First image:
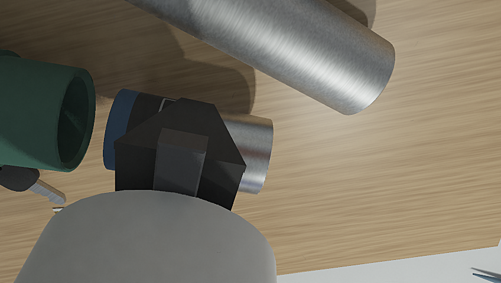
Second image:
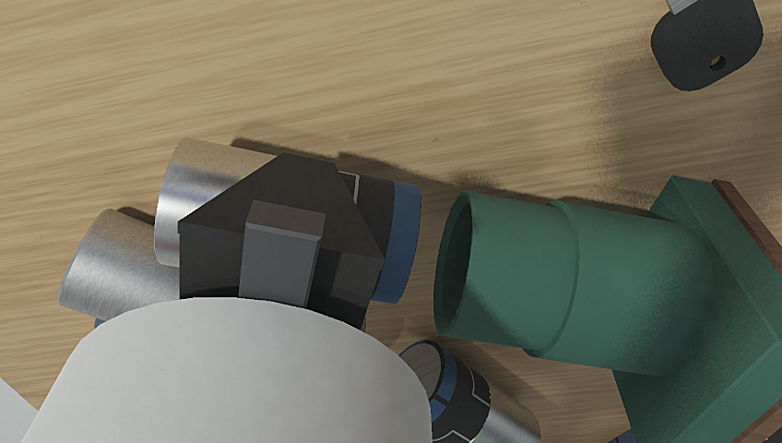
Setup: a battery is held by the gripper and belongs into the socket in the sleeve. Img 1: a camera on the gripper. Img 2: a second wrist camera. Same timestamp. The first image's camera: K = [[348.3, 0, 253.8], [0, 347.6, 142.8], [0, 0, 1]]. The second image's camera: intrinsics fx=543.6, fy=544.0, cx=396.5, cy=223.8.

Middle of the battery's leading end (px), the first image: (116, 128)
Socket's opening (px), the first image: (78, 120)
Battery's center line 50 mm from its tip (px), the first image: (238, 152)
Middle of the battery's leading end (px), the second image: (405, 244)
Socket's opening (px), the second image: (451, 261)
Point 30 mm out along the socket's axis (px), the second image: (344, 243)
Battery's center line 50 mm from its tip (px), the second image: (219, 208)
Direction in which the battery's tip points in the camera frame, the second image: [0.97, 0.19, 0.16]
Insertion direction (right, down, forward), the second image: [0.98, 0.17, 0.12]
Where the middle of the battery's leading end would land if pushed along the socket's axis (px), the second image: (453, 252)
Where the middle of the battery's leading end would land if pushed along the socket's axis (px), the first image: (80, 123)
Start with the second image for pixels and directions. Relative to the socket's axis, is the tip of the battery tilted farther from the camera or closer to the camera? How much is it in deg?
Farther, 2 degrees
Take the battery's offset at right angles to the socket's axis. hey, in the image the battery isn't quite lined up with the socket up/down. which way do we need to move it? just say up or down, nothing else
down
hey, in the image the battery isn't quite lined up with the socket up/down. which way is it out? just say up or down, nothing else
up
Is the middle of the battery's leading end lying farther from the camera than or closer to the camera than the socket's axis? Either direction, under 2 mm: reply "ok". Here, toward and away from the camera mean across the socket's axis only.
ok
